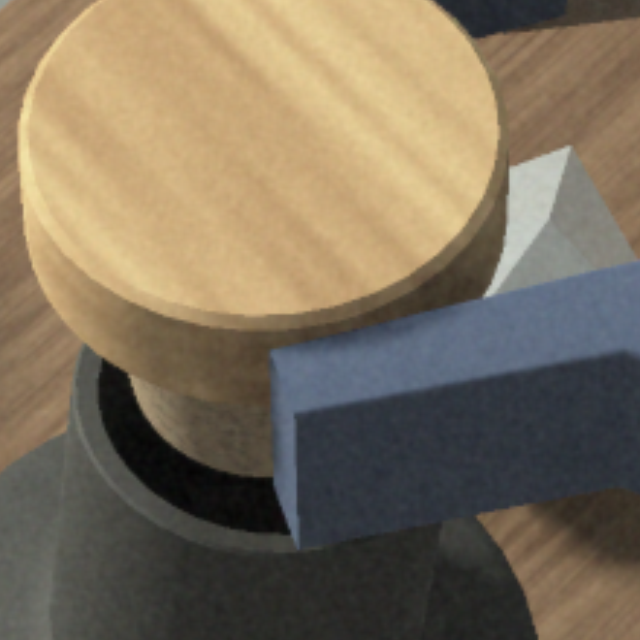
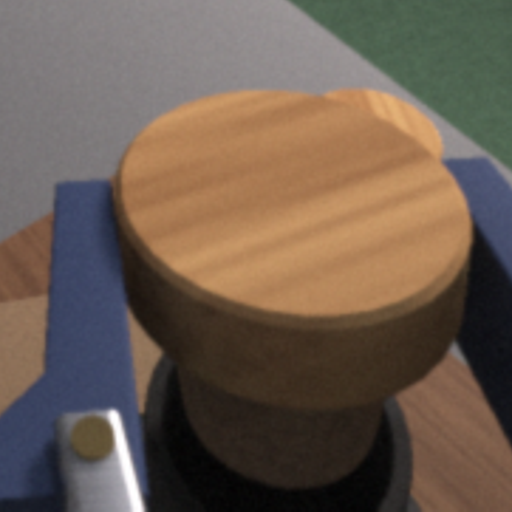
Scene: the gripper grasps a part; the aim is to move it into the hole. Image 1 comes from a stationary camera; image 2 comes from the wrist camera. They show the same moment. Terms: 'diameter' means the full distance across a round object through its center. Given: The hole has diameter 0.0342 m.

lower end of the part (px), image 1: (270, 362)
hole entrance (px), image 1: (266, 398)
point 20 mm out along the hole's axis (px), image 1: (284, 270)
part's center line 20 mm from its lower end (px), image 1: (266, 239)
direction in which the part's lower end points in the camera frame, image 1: [0.08, 0.67, 0.74]
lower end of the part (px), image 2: (278, 395)
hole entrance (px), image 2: (275, 421)
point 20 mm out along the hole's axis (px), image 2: (284, 329)
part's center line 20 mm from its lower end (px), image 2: (281, 286)
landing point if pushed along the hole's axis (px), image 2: (275, 420)
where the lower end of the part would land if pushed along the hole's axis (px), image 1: (265, 398)
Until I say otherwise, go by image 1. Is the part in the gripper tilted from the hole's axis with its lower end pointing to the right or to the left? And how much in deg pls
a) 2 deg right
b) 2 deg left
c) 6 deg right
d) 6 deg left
c
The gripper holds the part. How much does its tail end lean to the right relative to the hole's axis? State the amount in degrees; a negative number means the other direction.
-6
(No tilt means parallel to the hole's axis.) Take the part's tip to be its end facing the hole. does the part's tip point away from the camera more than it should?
yes
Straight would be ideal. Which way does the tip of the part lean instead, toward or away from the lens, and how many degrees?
Away from the lens, 3°
